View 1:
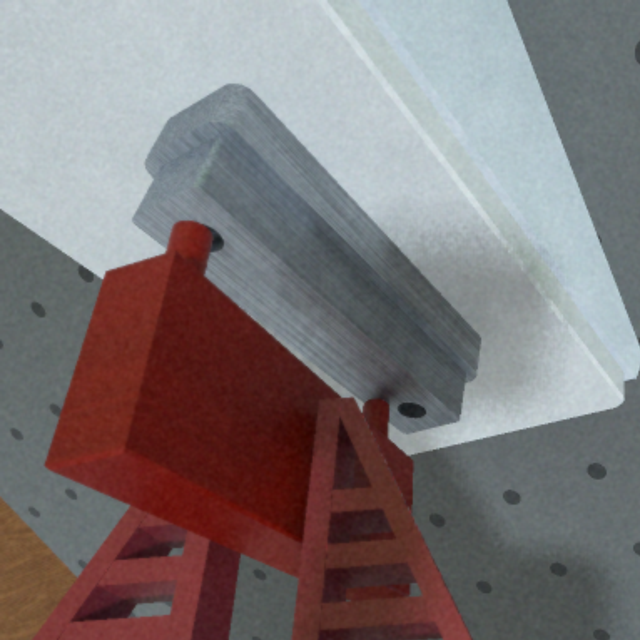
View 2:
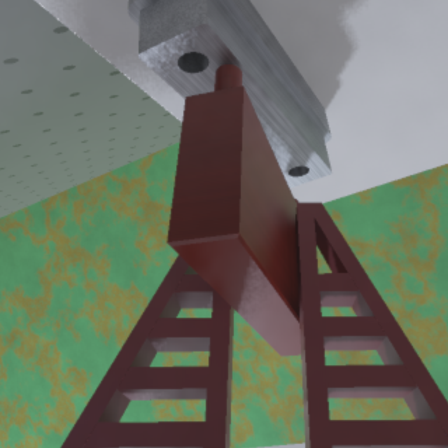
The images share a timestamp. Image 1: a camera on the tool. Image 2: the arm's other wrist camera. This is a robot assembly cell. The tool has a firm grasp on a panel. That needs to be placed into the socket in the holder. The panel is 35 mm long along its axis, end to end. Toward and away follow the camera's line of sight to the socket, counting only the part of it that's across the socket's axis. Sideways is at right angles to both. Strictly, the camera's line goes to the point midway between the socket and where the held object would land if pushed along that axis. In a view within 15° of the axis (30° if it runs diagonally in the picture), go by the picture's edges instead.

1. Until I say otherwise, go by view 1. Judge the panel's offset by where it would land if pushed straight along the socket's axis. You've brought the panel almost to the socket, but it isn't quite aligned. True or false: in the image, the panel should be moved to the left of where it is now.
False

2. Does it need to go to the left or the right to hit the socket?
right

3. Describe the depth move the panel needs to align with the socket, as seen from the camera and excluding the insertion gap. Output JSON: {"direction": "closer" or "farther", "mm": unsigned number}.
{"direction": "farther", "mm": 3.1}

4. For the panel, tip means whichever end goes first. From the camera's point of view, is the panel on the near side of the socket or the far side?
The near side.

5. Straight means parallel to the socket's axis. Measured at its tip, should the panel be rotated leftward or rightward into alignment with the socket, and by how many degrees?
Rightward, 7.9°

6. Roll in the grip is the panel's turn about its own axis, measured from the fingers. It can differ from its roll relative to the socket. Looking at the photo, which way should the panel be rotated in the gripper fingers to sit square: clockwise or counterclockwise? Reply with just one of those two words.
clockwise

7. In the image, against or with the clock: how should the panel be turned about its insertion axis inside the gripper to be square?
with the clock

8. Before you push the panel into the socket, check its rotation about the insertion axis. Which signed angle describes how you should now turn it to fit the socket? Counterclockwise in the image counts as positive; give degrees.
+11.0°

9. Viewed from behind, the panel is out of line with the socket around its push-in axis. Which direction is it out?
Clockwise

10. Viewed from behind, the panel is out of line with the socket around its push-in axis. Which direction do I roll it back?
Counterclockwise
